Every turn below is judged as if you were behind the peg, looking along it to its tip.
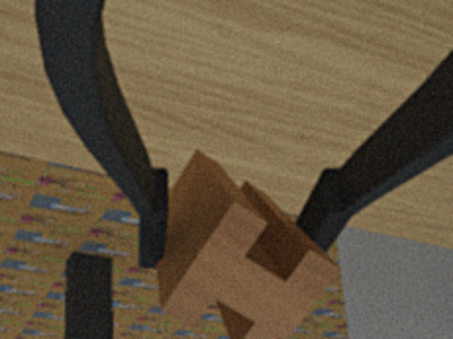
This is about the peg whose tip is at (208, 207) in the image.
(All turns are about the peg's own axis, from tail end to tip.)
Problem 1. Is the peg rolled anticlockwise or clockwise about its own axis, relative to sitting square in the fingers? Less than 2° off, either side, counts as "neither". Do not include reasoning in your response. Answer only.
clockwise
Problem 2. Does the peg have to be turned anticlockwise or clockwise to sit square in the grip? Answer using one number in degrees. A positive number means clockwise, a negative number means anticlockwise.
-31
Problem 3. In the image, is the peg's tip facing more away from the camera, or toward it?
away
